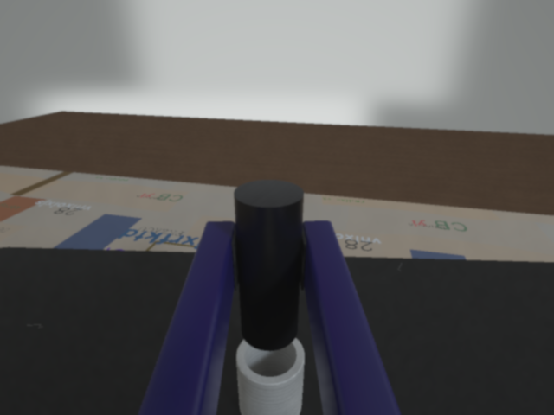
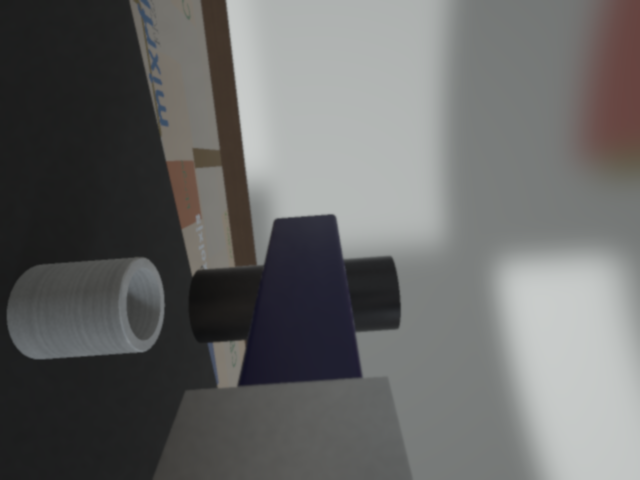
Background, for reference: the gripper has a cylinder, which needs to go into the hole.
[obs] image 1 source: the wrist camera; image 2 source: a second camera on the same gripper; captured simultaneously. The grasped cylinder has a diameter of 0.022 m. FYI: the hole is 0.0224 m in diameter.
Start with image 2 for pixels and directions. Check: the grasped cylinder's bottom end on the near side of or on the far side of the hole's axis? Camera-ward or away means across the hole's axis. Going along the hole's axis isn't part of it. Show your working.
Image 2: tip at (201, 305), hole at (145, 303)
Image 1: tip at (269, 328), hole at (270, 353)
Let g be the gap along the axis, d the offset away from image 2's camera, and s the offset downward in image 2
s ≈ 2.0 mm
In image 2 it looks 15.5 mm out along the axis: 0.9 g + 0.43 d = 15.5
In image 1 it looks -0.4 mm across the axis (right is positive): 0.55 d + 0.83 s = -0.4
Solving: g = 19.0 mm, d = -3.7 mm
Final answer: near side
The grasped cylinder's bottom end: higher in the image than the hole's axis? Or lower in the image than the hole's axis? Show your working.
Tip at (201, 305), hole at (145, 303)
Gap along the axis ≈ 18.9 mm
Pushed straight in, it lands at (139, 310)
Its miss has a component of 6.5 px toward the bottom of the picture
Scale that way ≈ 3.29 px/mm
Offset = 6.5 / 3.29 = 2.0 mm
Final answer: lower
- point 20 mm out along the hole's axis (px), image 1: (270, 318)
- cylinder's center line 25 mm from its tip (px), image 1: (269, 276)
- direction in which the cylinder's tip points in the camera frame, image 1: [0.00, 0.90, 0.44]
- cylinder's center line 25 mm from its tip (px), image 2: (284, 299)
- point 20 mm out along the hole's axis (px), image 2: (208, 298)
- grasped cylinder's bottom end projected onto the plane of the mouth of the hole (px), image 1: (269, 361)
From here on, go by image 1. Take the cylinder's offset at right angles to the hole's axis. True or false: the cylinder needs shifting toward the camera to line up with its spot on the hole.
False
